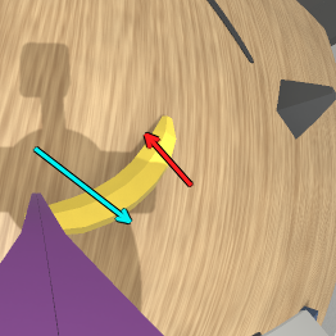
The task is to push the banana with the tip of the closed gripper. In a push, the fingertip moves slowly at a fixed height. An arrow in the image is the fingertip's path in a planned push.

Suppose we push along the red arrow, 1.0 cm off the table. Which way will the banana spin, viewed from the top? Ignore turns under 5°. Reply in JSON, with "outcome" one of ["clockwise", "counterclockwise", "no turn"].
{"outcome": "counterclockwise"}
